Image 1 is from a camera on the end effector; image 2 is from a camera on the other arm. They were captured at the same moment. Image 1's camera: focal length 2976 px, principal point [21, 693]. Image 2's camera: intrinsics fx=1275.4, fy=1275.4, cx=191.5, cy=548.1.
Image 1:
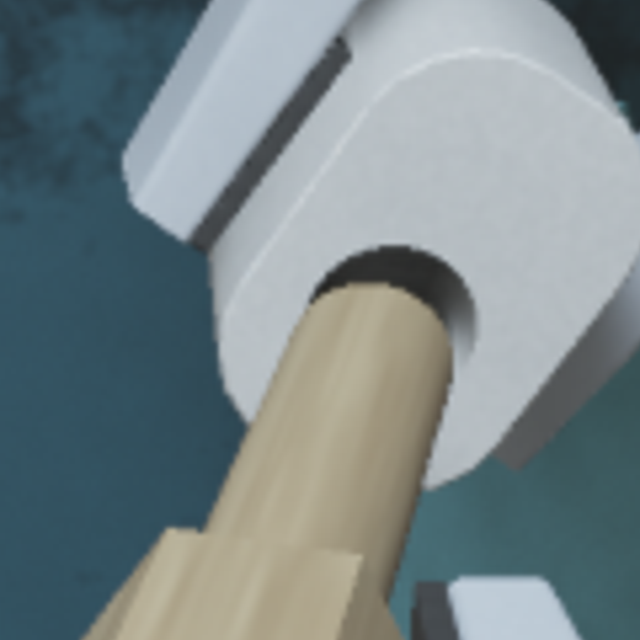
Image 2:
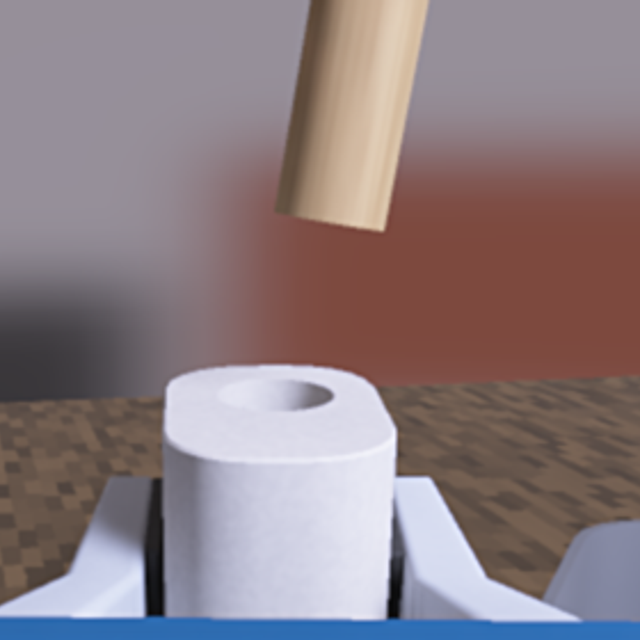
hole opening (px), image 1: [389, 329]
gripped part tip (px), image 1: [369, 364]
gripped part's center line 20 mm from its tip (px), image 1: [317, 509]
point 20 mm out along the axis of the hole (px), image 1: [422, 457]
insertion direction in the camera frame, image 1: [0.03, -0.45, 0.89]
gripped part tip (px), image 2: [328, 221]
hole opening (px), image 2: [275, 394]
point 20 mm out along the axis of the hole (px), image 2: [280, 157]
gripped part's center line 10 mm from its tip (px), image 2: [351, 94]
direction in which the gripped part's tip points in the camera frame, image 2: [-0.16, 0.95, 0.27]
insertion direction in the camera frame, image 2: [0.01, 0.92, 0.39]
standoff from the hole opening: 15 mm
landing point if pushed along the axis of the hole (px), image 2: [322, 398]
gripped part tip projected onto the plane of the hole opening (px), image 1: [349, 274]
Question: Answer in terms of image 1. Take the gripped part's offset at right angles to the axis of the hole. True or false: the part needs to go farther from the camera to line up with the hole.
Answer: True
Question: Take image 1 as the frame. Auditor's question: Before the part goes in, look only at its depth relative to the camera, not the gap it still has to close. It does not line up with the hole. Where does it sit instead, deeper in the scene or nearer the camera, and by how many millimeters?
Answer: Nearer the camera, 4 mm
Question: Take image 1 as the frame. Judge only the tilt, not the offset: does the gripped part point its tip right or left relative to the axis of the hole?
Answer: right
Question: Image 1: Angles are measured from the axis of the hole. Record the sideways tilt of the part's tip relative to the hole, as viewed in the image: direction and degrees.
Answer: Right, 11°
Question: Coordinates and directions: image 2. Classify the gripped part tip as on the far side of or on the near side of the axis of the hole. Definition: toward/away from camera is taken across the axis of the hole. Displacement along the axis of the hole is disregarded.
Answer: near side
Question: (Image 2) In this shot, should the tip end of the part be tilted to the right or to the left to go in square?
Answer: It should be tilted to the right.
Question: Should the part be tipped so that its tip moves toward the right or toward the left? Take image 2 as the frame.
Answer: Its tip should move toward the right.
